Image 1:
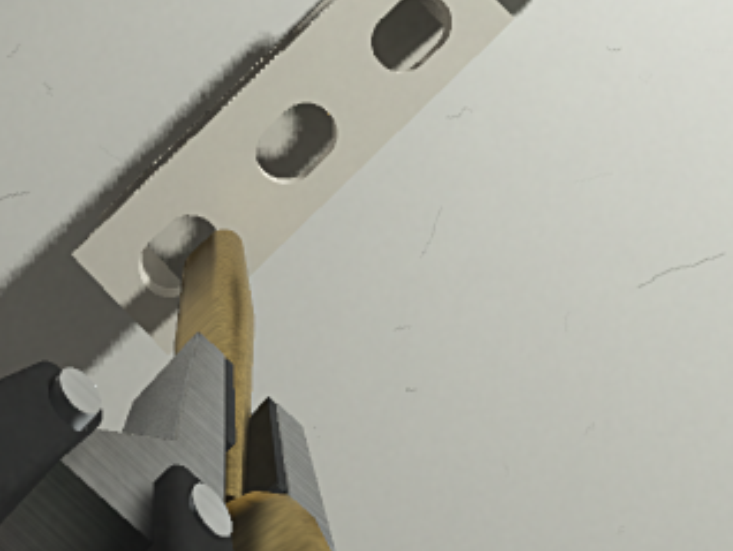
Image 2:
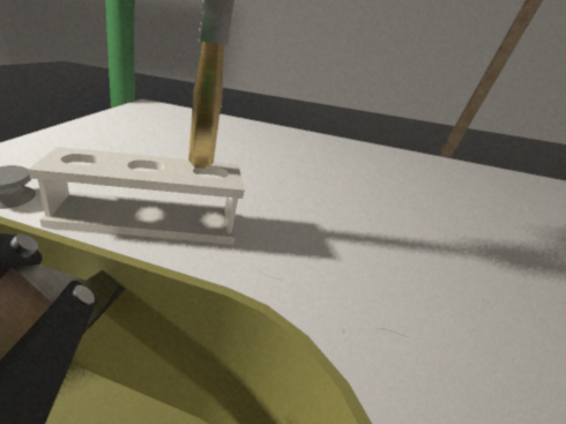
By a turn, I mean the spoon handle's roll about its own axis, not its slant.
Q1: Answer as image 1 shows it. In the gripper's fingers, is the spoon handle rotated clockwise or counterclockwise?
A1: clockwise
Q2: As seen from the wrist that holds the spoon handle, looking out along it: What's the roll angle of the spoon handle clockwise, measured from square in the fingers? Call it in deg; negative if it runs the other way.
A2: 4
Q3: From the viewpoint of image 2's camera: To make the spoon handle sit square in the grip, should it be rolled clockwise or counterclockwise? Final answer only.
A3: counterclockwise
